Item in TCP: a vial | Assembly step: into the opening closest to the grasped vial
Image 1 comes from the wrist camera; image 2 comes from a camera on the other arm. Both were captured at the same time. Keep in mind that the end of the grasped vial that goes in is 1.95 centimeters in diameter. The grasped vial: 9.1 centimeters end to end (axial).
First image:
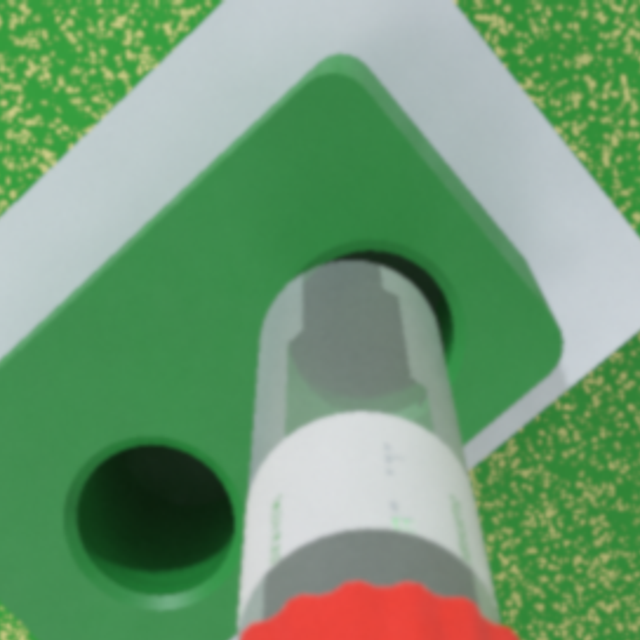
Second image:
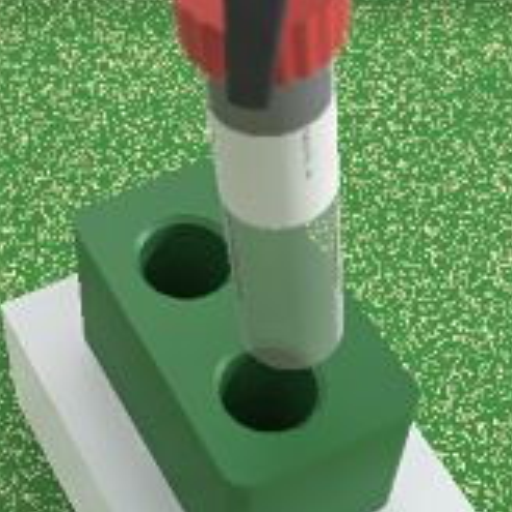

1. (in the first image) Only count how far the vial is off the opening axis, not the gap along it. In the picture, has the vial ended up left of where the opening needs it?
Yes

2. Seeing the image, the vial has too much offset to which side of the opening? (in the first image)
The left

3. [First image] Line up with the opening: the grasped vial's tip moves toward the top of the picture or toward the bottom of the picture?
Down

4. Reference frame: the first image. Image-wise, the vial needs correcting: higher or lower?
Lower

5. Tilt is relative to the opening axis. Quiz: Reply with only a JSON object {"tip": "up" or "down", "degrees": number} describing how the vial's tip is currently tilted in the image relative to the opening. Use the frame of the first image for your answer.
{"tip": "up", "degrees": 7}

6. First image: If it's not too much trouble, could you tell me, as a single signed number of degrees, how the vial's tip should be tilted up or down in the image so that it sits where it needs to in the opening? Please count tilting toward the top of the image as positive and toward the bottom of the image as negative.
-7°

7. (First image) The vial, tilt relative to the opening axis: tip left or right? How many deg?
2° left

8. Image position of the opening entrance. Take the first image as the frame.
(371, 336)

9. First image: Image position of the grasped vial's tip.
(349, 346)

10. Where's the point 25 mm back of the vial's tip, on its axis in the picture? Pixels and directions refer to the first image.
(355, 432)

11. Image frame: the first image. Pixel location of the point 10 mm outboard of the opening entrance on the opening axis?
(370, 354)

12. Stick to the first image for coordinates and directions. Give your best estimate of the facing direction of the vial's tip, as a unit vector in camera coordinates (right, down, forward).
[-0.04, -0.50, 0.87]

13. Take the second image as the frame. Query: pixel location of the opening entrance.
(268, 385)

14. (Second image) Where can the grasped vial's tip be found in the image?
(292, 328)

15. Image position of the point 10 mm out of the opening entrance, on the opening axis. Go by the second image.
(272, 359)

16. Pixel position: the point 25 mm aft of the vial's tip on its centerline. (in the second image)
(284, 252)

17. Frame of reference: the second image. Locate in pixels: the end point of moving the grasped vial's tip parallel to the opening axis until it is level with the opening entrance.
(284, 379)

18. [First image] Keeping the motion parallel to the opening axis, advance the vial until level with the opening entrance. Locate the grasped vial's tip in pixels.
(352, 313)

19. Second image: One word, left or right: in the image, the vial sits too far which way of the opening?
right
